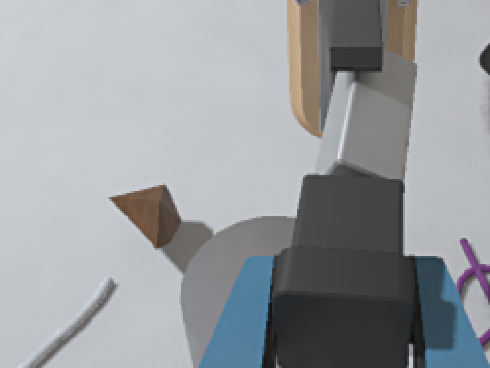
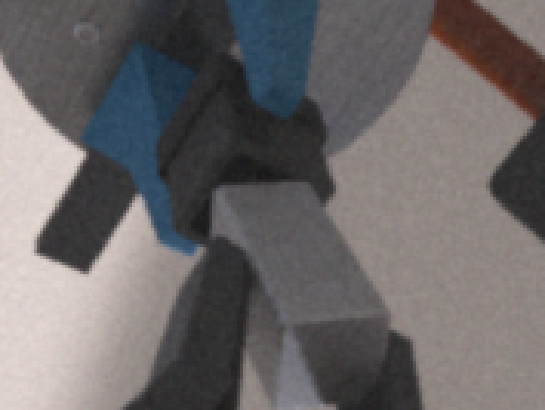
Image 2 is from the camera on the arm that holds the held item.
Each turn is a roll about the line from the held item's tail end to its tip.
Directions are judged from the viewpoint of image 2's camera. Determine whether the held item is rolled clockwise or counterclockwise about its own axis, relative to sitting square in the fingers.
counterclockwise
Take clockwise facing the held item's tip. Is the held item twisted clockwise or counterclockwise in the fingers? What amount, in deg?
clockwise, 28 degrees
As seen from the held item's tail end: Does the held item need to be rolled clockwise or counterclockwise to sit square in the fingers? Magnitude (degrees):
clockwise, 28 degrees
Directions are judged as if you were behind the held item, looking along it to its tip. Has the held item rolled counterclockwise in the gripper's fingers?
yes
